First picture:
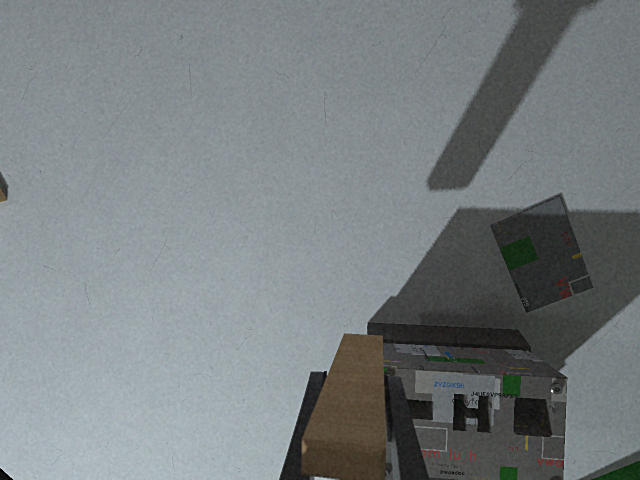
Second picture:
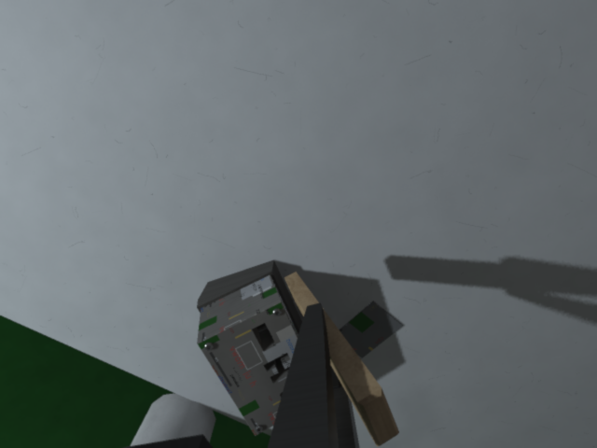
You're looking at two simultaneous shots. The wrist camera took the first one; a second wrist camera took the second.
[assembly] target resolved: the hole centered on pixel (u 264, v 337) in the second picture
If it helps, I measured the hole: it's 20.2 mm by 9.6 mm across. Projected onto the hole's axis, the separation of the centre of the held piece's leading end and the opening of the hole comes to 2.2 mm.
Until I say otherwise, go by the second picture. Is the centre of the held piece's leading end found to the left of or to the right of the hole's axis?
right
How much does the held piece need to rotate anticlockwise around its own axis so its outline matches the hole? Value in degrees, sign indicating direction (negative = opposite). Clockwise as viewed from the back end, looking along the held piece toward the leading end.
0
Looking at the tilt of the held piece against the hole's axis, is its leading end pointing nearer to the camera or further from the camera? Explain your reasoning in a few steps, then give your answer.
If it were straight, the held piece would be seen about 30° from end-on
It's seen about 26° from end-on
Its back end leans 30 - 26 = 4° nearer to the camera, so its leading end points further from the camera
Answer: further
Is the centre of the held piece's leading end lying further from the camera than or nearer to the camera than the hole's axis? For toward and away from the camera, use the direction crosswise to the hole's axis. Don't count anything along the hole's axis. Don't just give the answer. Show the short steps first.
The second picture: leading end at [295, 286], hole at [264, 337]
The first picture: leading end at [363, 342], hole at [412, 409]
Let g be the gap along the axis, d the offset away from the second picture's camera, and s the offset to the right in the second picture
s ≈ 30.8 mm
In the second picture it looks -24.5 mm out along the axis: 0.59 g + 0.8 d - 0.1 s = -24.5
In the first picture it looks -12.6 mm across the axis (right is positive): 0.91 d + 0.42 s = -12.6
Solving: g = 1.7 mm, d = -28.1 mm
Answer: nearer
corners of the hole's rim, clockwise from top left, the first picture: [392, 398], [433, 401], [432, 420], [392, 417]
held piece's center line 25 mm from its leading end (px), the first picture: [360, 356]
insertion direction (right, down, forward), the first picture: [0.08, -0.01, 1.00]
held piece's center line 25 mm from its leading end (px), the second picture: [305, 302]
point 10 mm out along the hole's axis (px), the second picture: [266, 346]
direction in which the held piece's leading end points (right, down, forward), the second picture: [-0.25, -0.17, 0.95]
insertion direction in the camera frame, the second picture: [-0.26, -0.24, 0.94]
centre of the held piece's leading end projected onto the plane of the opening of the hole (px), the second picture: [294, 284]
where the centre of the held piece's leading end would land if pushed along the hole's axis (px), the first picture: [362, 341]
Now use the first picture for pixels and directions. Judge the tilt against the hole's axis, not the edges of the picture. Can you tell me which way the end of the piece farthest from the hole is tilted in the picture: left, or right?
Left
